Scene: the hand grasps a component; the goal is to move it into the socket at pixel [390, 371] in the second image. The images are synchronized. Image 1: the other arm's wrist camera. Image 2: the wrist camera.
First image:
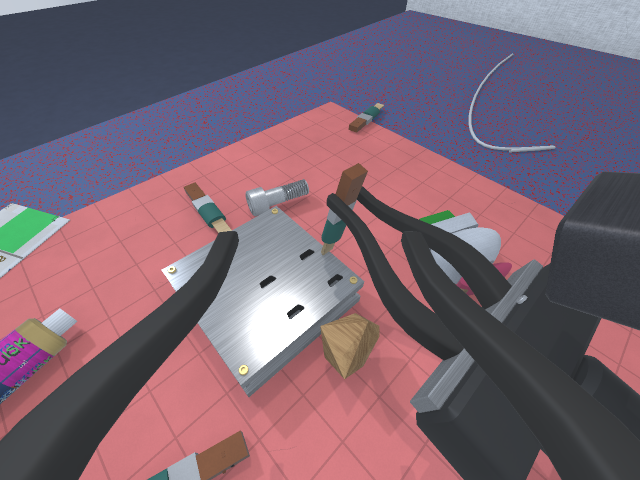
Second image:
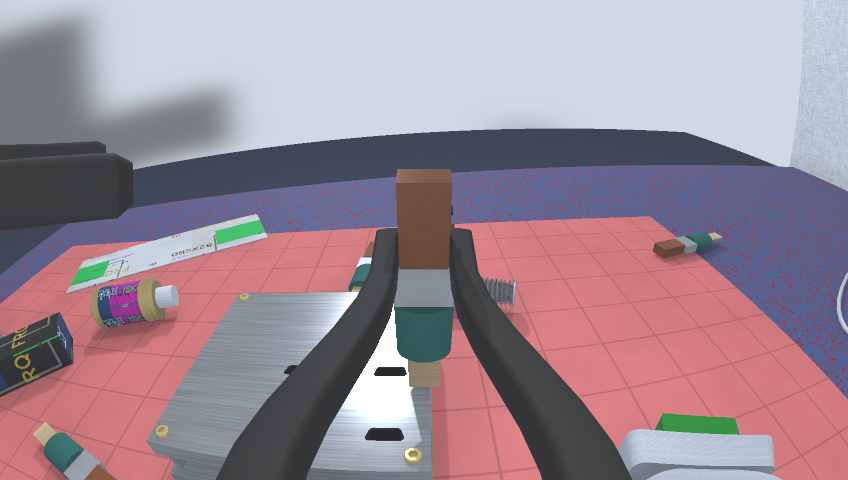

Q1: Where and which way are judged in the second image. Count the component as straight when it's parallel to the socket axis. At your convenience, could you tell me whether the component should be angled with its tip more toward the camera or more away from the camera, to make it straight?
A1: Toward

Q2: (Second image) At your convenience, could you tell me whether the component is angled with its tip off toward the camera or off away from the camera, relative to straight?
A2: Away

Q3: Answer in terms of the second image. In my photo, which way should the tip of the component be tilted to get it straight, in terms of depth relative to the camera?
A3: Toward the camera

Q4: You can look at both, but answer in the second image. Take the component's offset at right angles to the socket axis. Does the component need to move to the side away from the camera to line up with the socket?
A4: Yes

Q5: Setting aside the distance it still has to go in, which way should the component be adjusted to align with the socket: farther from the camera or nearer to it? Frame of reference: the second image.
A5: Farther

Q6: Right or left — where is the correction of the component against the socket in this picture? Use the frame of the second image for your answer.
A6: Left

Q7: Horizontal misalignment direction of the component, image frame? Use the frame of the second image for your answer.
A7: right
